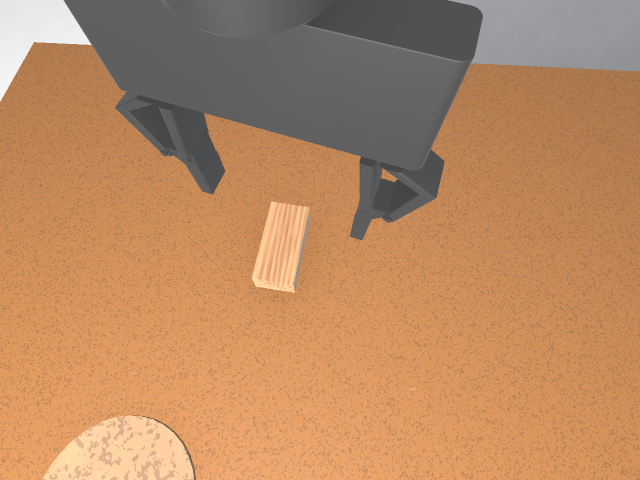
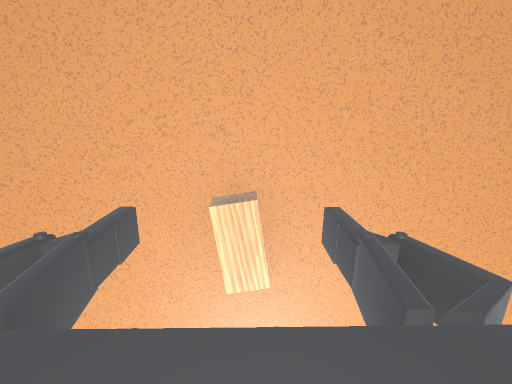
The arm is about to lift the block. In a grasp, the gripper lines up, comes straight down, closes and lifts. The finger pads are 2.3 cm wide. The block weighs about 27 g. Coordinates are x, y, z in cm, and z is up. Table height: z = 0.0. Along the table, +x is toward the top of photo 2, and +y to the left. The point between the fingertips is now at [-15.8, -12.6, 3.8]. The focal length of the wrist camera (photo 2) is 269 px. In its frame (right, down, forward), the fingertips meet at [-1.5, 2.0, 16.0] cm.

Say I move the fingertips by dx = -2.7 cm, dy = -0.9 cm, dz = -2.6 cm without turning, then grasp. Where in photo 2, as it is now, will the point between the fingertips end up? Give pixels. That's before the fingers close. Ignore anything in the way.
[246, 246]

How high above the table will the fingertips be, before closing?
1.2 cm

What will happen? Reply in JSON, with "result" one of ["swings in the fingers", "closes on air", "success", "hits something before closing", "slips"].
{"result": "success"}

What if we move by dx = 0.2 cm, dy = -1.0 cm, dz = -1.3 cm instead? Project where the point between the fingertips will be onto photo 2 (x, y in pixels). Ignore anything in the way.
[247, 213]
